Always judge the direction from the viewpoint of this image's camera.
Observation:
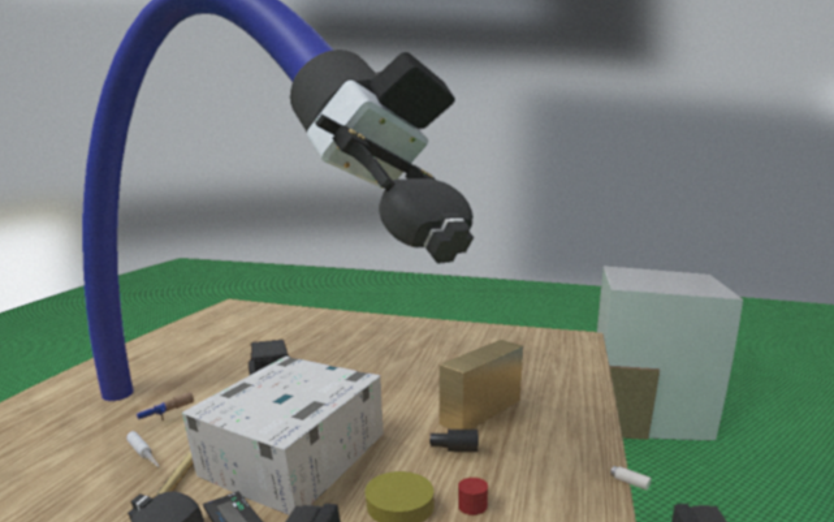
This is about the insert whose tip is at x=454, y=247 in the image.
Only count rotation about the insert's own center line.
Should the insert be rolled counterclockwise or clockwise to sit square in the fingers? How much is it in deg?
clockwise, 23°
